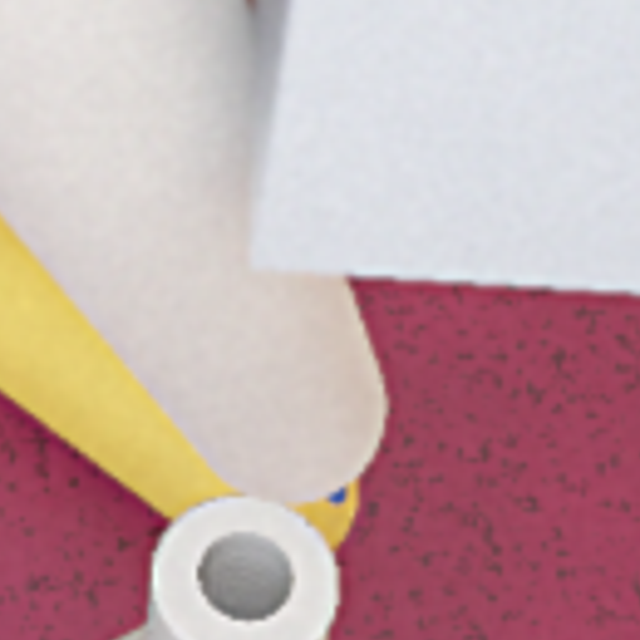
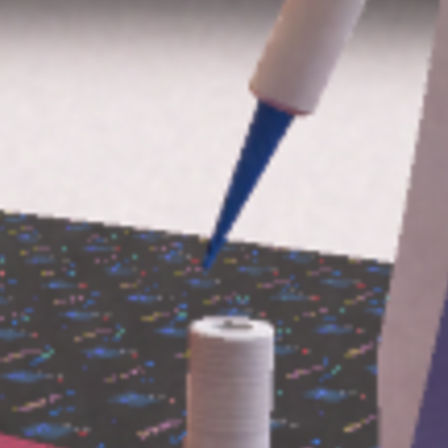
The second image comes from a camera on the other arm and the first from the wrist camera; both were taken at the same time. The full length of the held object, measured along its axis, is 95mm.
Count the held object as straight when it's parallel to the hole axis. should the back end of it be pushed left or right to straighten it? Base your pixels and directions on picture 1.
right
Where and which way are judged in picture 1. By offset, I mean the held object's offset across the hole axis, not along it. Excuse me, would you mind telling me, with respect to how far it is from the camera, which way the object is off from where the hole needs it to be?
Too far from the camera
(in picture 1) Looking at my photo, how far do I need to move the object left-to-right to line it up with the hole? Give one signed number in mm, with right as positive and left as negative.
-4.5 mm
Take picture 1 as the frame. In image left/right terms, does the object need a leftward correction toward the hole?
Yes
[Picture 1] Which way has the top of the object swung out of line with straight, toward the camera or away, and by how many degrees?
Toward the camera, 20°
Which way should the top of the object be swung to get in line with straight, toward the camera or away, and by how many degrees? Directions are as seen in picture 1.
Away from the camera, 20°
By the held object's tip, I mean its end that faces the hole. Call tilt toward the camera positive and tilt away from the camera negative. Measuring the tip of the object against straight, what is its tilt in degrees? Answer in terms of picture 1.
-20°
